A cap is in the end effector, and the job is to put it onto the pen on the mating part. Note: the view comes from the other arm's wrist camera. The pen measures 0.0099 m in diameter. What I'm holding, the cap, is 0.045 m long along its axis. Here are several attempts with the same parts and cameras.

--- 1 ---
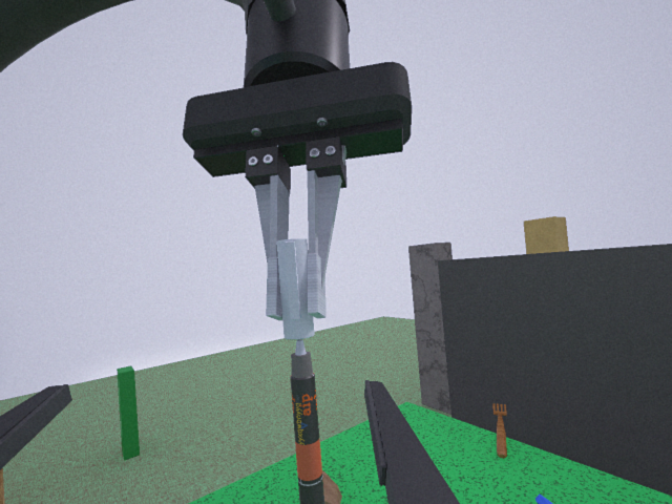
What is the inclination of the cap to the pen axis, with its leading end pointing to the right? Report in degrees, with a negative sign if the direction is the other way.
0.0
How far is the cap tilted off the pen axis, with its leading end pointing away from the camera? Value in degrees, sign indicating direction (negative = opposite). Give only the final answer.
0.0
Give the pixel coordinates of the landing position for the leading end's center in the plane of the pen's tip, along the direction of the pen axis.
(299, 340)
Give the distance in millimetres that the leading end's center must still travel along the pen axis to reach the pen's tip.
1.7 mm

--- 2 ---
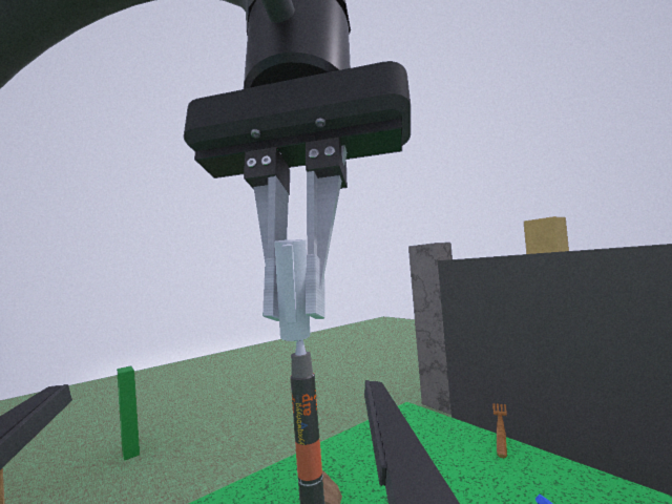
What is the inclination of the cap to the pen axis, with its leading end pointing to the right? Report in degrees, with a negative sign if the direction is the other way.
-1.3
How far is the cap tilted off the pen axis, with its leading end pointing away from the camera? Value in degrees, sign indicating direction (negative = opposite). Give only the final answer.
8.6
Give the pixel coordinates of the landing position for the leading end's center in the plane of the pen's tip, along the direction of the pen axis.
(295, 339)
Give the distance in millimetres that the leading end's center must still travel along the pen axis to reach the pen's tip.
1.7 mm
